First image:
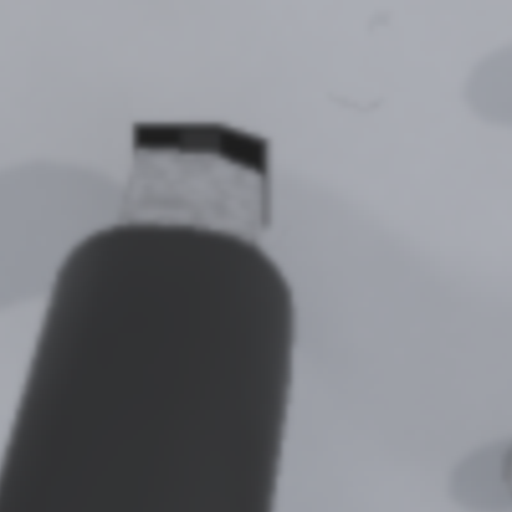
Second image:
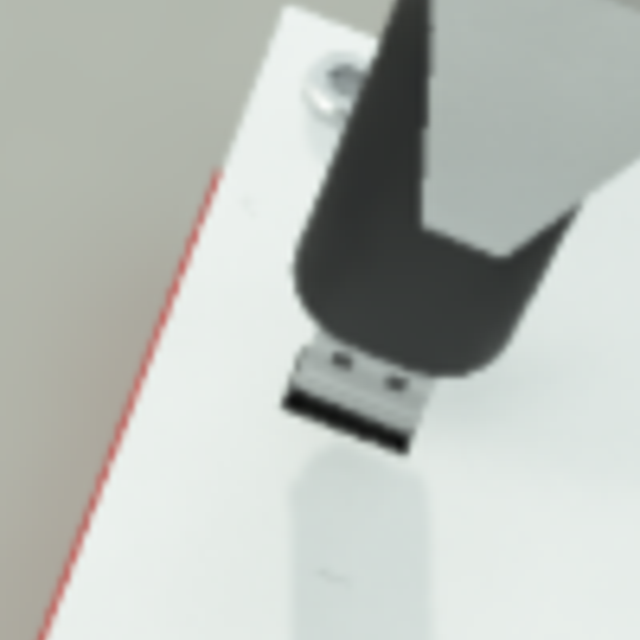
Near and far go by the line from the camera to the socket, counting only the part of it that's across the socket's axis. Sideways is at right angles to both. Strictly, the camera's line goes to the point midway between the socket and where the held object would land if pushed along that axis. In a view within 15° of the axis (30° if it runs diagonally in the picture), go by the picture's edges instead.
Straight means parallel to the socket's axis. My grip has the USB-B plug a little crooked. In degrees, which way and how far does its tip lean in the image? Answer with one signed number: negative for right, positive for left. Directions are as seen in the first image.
-8.4°

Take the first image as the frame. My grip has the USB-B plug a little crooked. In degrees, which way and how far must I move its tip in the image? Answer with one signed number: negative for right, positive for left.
8.4°

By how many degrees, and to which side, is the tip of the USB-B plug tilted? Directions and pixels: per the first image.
8.4° to the right
